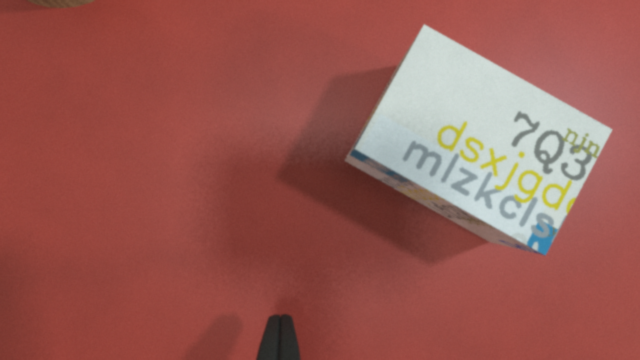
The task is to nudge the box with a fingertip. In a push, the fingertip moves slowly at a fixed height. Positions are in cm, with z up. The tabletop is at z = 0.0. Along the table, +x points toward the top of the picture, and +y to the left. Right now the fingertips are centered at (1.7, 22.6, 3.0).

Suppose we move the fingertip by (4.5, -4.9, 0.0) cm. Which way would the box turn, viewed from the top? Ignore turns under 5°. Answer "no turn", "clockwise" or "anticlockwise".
no turn

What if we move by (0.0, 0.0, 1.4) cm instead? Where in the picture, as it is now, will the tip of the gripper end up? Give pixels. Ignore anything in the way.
(277, 333)

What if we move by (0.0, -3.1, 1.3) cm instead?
(391, 331)

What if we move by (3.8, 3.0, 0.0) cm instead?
(180, 192)

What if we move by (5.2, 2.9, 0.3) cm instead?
(181, 143)

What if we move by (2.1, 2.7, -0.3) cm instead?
(193, 248)
